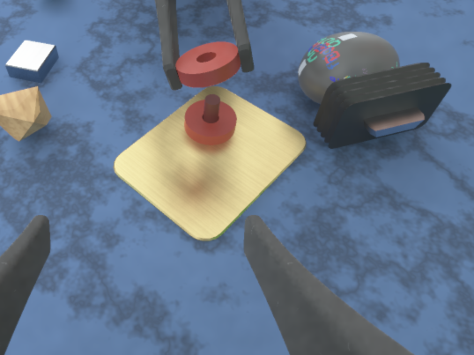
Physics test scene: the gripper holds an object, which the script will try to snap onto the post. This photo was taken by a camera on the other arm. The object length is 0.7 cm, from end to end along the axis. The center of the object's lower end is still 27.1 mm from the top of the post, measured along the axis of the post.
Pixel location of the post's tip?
x=212, y=99

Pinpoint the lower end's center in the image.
x=209, y=71

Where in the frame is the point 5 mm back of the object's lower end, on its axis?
x=207, y=61

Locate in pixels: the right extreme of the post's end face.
x=220, y=100

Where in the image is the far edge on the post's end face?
x=213, y=94

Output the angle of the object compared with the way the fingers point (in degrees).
74°

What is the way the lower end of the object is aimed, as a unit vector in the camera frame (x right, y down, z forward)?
[0.31, 0.75, 0.58]

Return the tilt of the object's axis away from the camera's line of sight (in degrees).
63°

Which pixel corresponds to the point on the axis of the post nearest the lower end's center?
x=217, y=57

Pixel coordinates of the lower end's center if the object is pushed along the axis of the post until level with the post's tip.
x=205, y=112

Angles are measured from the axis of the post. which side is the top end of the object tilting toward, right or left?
left

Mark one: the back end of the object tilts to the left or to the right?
left

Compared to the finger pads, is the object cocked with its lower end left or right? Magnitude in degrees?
0°

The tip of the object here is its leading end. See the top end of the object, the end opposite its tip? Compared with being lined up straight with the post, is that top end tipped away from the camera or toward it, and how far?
Away from the camera, 11 degrees.

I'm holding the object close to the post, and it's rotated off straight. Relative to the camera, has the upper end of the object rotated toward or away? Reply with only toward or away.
away

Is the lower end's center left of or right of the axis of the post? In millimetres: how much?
Left, 3 mm

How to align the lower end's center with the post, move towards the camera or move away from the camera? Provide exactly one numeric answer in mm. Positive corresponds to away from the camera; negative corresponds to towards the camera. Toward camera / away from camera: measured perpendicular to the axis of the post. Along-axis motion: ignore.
+10

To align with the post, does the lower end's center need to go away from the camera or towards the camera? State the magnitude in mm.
Away, 10 mm
